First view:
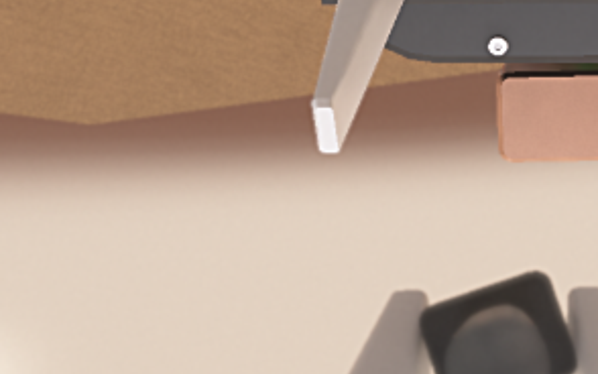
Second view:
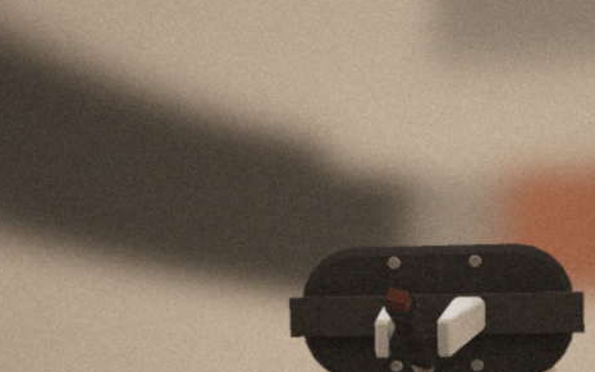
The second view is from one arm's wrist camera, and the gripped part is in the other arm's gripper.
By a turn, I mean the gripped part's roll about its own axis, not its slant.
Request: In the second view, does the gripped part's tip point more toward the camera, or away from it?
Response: Toward
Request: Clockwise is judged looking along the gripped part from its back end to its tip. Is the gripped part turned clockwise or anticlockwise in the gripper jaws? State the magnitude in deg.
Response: Anticlockwise, 18 deg
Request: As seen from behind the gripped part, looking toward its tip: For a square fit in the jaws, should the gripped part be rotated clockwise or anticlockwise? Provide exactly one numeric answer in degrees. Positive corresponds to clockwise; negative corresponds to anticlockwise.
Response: 18
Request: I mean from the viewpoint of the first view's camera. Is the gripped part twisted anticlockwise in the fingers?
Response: Yes
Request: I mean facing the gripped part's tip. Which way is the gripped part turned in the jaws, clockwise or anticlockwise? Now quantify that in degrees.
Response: Clockwise, 18 deg
